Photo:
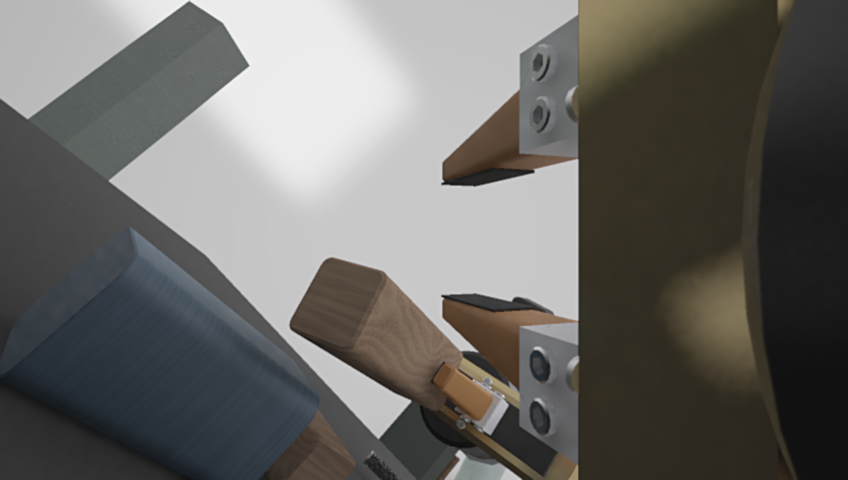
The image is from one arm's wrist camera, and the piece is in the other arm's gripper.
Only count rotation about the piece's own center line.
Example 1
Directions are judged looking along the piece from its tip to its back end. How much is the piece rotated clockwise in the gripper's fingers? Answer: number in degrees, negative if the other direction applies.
-12
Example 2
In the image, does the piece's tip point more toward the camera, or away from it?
Toward
